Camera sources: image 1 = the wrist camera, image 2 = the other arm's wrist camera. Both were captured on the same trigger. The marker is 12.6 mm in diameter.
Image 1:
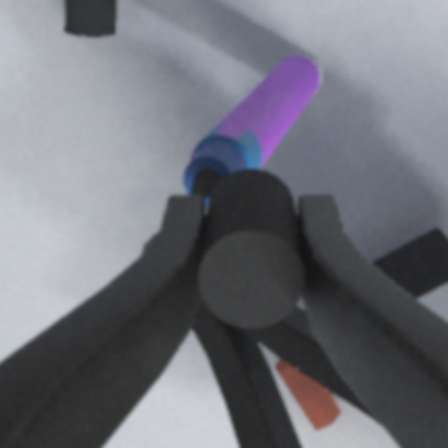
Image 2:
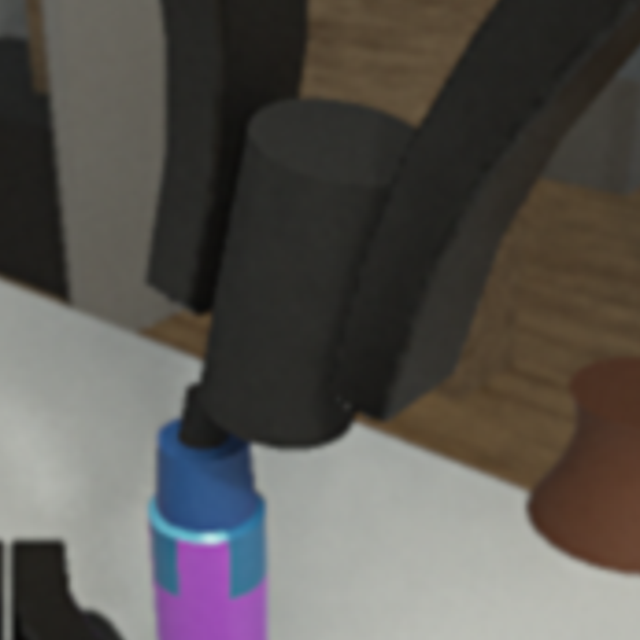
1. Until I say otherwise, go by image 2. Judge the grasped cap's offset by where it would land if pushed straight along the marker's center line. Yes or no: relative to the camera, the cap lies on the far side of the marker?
No
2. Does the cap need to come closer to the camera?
No.
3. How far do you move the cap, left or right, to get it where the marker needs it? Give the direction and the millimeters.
8 mm left
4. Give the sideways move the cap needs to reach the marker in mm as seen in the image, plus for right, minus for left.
-8 mm
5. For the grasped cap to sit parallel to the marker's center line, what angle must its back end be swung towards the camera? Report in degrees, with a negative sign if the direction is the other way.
-8
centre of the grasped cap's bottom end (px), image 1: (251, 209)
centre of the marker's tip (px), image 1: (198, 192)
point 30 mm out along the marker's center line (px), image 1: (148, 251)
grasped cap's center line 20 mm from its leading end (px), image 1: (251, 249)
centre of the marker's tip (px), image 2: (201, 389)
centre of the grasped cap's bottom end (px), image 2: (276, 400)
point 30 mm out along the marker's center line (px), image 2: (190, 149)
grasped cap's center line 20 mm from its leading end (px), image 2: (313, 248)
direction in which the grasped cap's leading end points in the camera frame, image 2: [-0.06, 0.78, 0.62]
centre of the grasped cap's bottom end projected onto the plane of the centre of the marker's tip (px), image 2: (276, 425)
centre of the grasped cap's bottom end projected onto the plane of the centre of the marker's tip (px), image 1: (255, 203)
